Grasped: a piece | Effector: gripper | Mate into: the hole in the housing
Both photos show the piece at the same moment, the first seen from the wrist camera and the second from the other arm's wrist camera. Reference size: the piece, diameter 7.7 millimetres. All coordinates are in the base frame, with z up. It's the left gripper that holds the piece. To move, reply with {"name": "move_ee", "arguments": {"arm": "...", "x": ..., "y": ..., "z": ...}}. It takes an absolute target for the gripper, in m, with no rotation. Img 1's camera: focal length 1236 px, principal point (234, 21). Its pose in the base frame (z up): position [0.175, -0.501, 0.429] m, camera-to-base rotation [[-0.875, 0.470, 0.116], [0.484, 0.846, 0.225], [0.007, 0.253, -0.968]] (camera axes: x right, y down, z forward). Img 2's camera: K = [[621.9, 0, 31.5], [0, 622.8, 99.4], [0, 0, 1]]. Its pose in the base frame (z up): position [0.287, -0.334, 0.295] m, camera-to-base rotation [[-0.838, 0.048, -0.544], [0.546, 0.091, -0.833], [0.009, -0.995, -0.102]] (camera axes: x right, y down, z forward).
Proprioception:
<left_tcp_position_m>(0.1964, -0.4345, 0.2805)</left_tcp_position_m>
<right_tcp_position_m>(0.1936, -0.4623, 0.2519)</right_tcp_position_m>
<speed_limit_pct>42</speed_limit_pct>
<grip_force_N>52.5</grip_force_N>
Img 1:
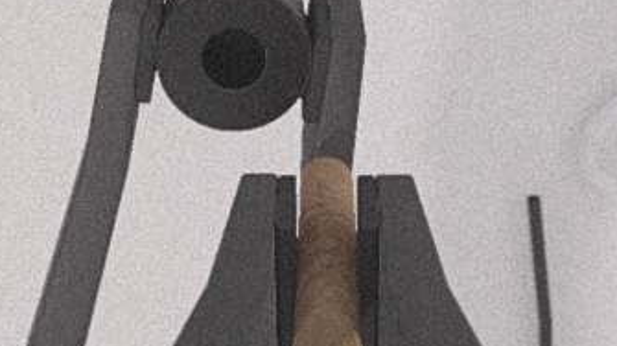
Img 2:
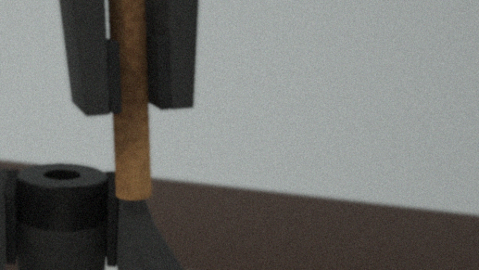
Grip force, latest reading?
52.5 N
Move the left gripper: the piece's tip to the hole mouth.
{"name": "move_ee", "arguments": {"arm": "left", "x": 0.1993, "y": -0.4573, "z": 0.2809}}
